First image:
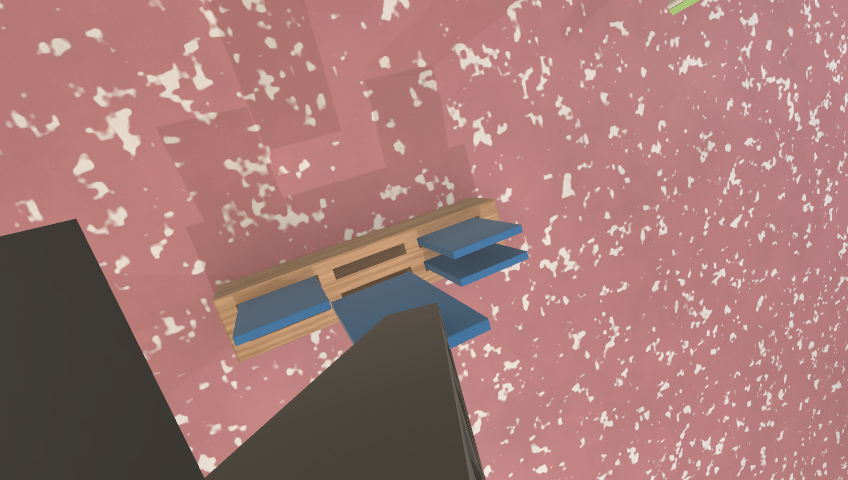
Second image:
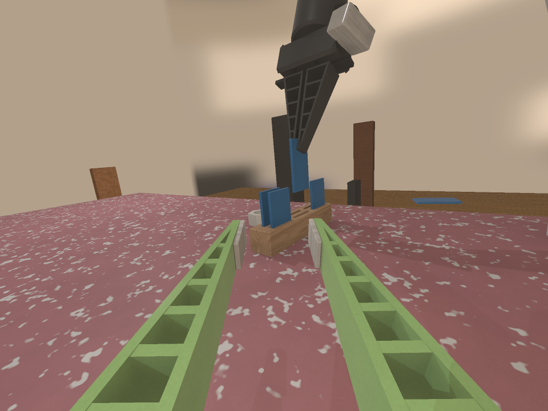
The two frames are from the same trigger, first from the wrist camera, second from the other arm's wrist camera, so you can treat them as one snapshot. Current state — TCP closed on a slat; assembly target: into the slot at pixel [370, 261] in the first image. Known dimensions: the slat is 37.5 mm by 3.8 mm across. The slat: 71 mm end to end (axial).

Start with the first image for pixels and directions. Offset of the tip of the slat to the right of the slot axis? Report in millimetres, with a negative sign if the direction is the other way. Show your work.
Tip at (372, 289), slot at (370, 261)
Gap along the axis ≈ 31.9 mm
Pushed straight in, it lands at (357, 275)
Its miss has a component of 13.8 px to the left
Scale that way ≈ 1.9 px/mm
Offset = 13.8 / 1.9 = 7.3 mm
Answer: -7.3
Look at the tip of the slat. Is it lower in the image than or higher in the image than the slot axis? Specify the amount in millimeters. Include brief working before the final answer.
Tip at (372, 289), slot at (370, 261)
Gap along the axis ≈ 31.9 mm
Pushed straight in, it lands at (357, 275)
Its miss has a component of 12.9 px toward the bottom of the picture
Scale that way ≈ 1.89 px/mm
Offset = 12.9 / 1.89 = 6.8 mm
Answer: Lower, 6.8 mm
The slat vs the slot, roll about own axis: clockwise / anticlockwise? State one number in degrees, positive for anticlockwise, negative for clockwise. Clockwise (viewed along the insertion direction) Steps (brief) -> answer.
Across its tip, its midline runs from (332, 306) to (410, 274)
Matched to the slot, that would run from (332, 306) to (410, 274)
So it's rolled about 0°
Answer: 0
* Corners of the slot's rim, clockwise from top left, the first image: (332, 269), (403, 243), (406, 253), (336, 279)
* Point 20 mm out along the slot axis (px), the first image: (381, 268)
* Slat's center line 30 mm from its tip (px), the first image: (392, 309)
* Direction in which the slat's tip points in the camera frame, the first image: [-0.37, -0.13, 0.92]
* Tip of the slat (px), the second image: (301, 190)
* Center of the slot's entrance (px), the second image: (301, 214)
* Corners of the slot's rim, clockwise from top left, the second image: (292, 217), (307, 210), (310, 210), (295, 218)
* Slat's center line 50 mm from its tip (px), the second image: (299, 154)
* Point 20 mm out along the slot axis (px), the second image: (301, 200)
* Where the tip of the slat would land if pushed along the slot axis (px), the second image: (302, 212)
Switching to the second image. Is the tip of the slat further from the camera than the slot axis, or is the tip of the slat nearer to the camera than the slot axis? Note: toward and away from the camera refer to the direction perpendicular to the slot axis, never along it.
Further
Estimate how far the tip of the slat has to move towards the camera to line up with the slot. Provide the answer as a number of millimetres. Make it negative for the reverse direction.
+9.9
